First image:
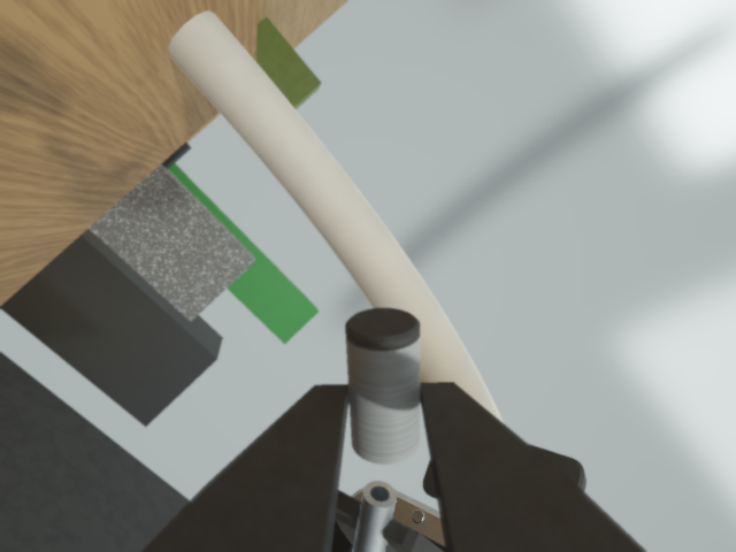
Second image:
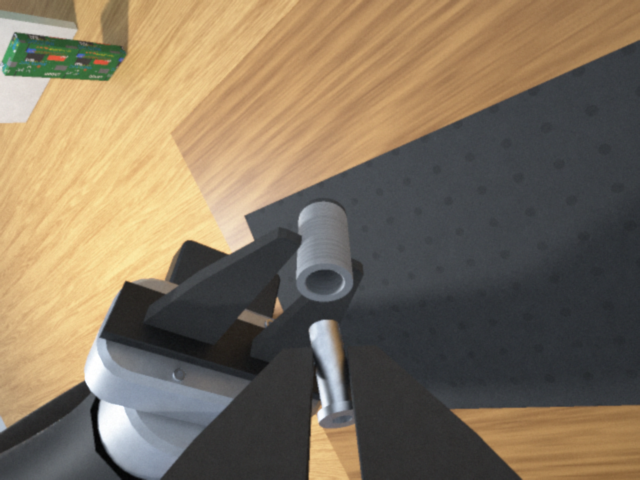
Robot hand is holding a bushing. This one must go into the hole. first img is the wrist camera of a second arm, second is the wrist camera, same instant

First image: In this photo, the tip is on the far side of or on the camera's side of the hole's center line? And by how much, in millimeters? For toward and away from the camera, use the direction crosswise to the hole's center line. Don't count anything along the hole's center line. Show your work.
The first image: tip at x=380, y=493, hole at x=385, y=440
The second image: tip at x=324, y=328, hole at x=324, y=283
Let g be the gap along the axis, d the offset away from the first image's camera, and s the offset to the right in the first image
s ≈ -1.6 mm
In the first image it looks 11.9 mm out along the axis: 0.78 g - 0.63 d - 0.01 s = 11.9
In the second image it looks -0.5 mm across the axis (right is positive): 0.56 d - 0.83 s = -0.5
Solving: g = 12.6 mm, d = -3.3 mm
Final answer: camera's side, 3.3 mm
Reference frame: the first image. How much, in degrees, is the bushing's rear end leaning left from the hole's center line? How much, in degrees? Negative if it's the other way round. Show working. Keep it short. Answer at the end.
Tip at x=380, y=493
10 mm back along its center line: x=373, y=525
If it were straight, that would be at x=381, y=526
The difference has a component of 7.4 px left
At about 4.1 px/mm, that's 7.4 / 4.1 = 1.8 mm
Its rear end leans asin(1.8 / 10) = 10° that way, so its tip points right
Final answer: 10
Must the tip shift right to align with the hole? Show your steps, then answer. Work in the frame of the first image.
Tip at x=380, y=493, hole at x=385, y=440
Gap along the axis ≈ 12.6 mm
Pushed straight in, it lands at x=378, y=450
Its miss has a component of 7.1 px left
Scale that way ≈ 4.33 px/mm
Offset = 7.1 / 4.33 = 1.6 mm
Final answer: yes
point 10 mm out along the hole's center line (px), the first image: x=386, y=474
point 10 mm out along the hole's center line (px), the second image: x=325, y=311
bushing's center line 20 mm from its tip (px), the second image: x=339, y=402
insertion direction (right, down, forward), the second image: [-0.01, -0.67, 0.74]
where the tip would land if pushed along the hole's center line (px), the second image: x=323, y=291
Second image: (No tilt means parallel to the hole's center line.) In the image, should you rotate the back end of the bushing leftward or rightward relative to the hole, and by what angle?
Leftward, 9°
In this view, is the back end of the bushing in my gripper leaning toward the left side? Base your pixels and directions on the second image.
No
